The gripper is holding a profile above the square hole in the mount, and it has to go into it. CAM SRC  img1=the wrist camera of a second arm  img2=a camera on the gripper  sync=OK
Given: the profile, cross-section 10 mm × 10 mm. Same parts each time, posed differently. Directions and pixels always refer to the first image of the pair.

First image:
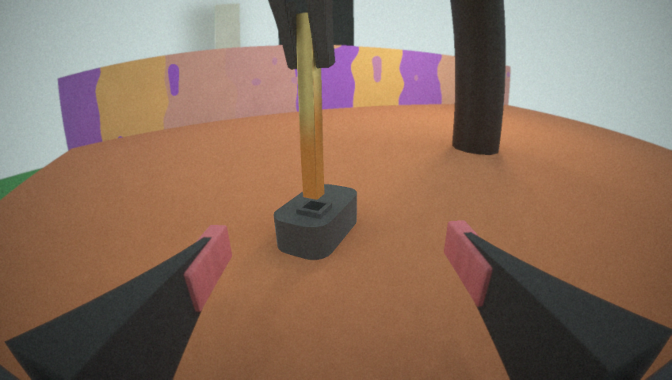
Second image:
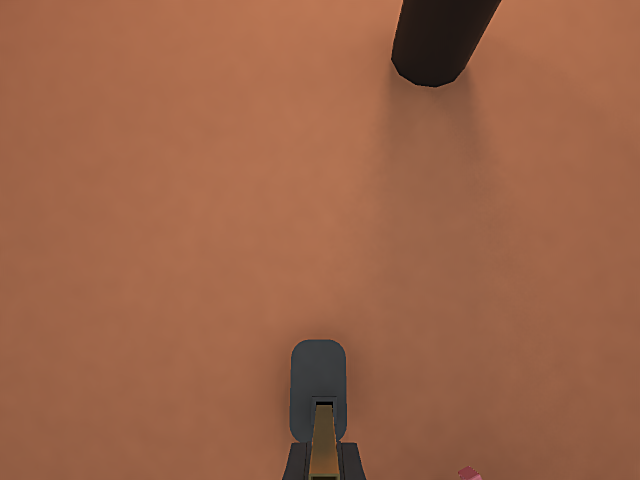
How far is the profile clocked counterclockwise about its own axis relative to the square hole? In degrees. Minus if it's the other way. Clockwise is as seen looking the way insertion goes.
0
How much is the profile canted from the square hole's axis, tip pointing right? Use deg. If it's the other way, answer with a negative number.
0
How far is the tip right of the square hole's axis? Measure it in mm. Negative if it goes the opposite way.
0.0
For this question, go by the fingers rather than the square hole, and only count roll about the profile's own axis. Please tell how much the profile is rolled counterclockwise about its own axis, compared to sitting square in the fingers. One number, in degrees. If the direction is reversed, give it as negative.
0
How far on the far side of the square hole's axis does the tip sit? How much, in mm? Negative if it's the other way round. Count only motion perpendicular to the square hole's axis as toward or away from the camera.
0.0
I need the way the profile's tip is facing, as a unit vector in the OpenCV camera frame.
[0.01, 0.93, 0.37]

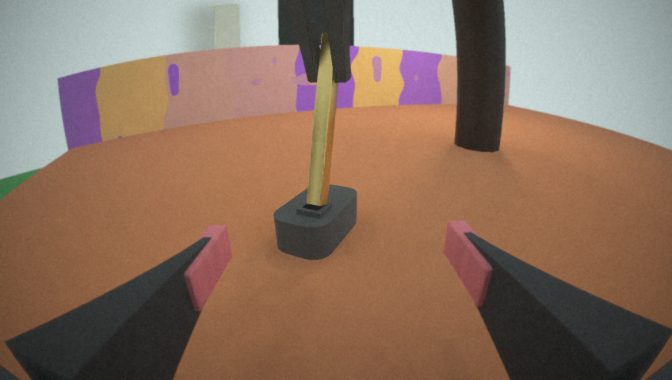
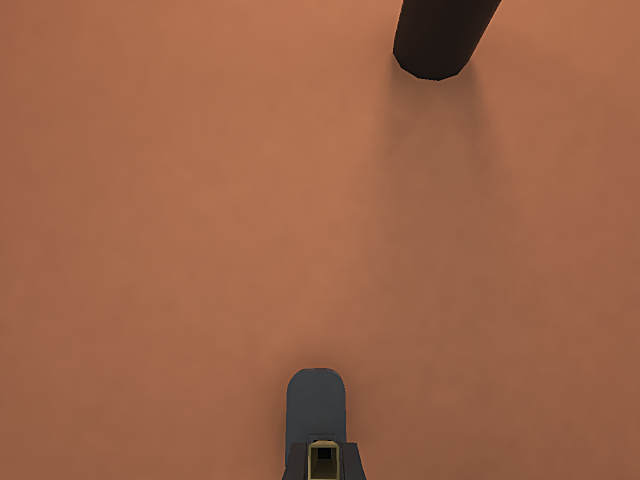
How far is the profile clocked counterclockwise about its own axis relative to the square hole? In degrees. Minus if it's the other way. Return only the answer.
0
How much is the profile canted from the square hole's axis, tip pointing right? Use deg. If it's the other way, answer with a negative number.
-7
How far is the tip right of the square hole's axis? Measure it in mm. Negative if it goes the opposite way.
1.8
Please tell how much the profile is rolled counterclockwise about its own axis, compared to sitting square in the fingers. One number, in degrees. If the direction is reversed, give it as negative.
0
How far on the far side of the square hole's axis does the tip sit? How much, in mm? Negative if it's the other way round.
-0.3
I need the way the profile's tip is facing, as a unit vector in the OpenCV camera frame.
[-0.09, 0.99, 0.14]

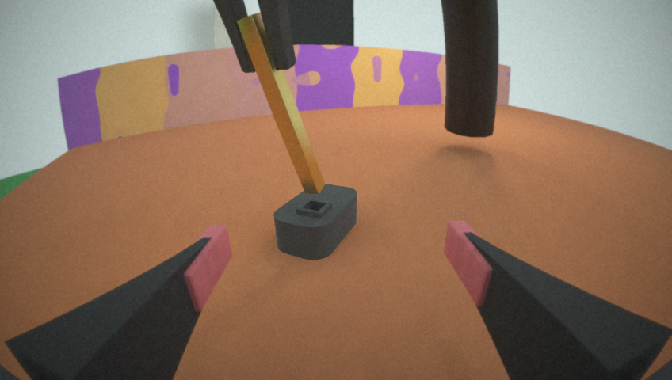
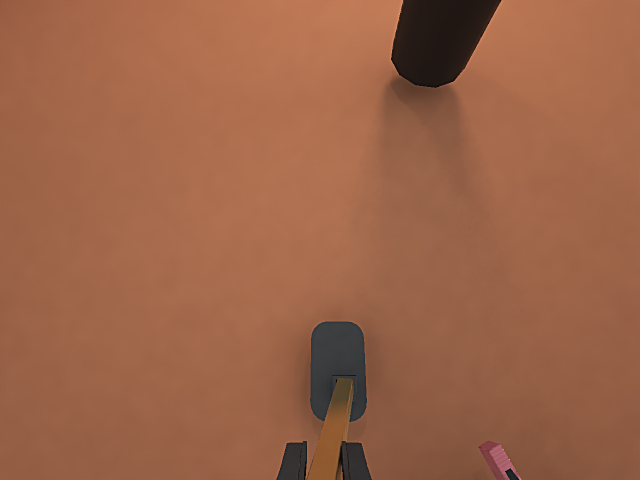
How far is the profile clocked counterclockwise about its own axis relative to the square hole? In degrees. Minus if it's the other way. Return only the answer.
0
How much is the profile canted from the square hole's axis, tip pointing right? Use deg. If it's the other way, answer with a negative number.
16
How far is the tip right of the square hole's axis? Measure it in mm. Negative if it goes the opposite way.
1.0
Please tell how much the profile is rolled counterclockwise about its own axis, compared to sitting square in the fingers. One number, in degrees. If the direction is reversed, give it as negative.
1
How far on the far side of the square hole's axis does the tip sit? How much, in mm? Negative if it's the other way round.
1.6
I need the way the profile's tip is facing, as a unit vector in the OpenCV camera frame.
[0.27, 0.79, 0.54]

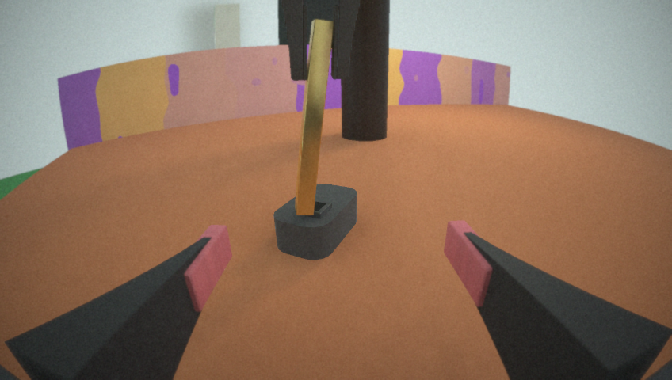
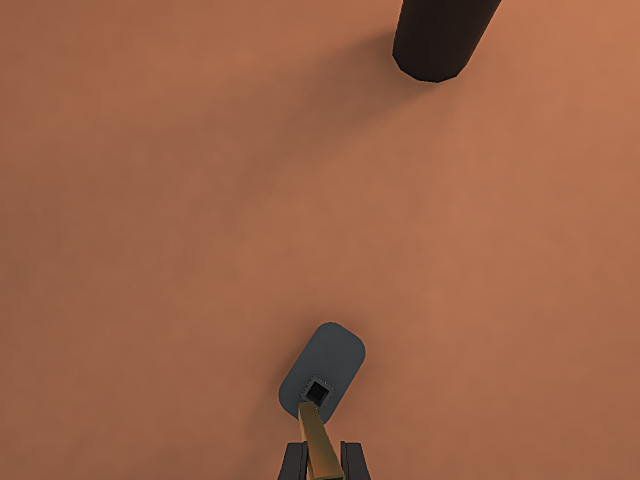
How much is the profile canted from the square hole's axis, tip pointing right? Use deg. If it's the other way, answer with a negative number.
-7
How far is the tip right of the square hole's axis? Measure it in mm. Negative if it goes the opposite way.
-6.4
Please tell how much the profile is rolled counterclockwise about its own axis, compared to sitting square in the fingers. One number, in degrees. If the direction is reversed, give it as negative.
4
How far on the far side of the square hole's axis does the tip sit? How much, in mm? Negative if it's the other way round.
-9.8
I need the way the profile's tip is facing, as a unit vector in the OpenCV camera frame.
[-0.12, 0.92, 0.37]
